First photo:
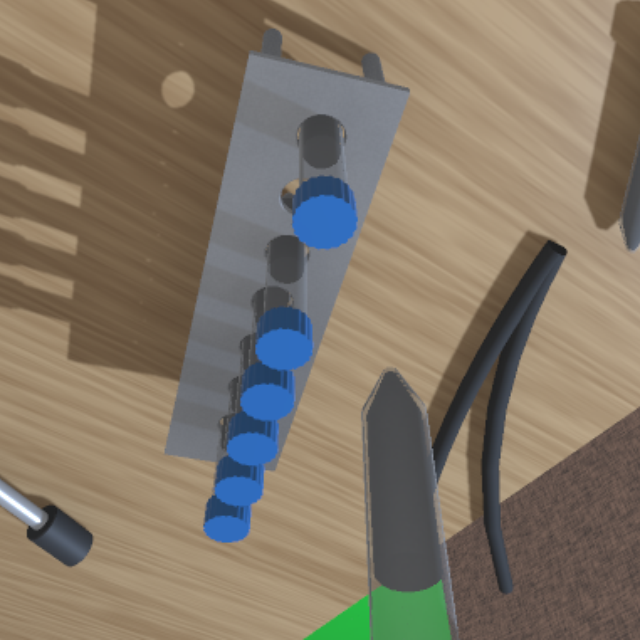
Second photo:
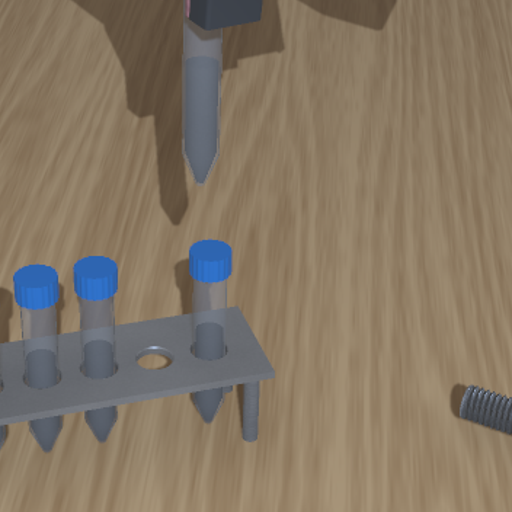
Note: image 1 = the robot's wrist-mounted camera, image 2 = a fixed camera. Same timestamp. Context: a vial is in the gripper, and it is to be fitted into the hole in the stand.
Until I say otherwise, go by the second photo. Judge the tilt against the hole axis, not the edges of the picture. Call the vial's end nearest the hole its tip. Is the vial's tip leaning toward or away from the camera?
It's leaning toward the camera.
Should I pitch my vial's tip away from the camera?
Yes.
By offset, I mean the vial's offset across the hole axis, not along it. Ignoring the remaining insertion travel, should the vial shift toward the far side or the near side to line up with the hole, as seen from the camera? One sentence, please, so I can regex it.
It should shift toward the far side.
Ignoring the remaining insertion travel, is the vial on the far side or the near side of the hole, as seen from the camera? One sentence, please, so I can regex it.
It is on the near side.
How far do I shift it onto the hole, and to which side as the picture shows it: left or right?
14 mm to the left
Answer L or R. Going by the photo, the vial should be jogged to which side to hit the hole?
L
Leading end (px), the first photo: (390, 372)
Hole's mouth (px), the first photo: (303, 198)
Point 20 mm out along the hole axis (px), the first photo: (303, 244)
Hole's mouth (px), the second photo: (154, 358)
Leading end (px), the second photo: (200, 184)
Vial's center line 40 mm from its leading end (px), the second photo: (202, 49)
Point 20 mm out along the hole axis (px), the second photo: (154, 305)
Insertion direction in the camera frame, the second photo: [-0.02, 0.84, 0.55]
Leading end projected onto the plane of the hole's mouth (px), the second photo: (198, 376)
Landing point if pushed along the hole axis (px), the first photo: (363, 174)
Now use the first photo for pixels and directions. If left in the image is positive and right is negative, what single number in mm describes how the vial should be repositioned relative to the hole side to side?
+15 mm
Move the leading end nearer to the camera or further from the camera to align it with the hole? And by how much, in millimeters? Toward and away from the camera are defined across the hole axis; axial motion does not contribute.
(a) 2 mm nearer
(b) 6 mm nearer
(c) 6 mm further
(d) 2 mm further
c
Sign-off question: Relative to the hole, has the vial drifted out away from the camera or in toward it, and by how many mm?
In toward the camera, 6 mm
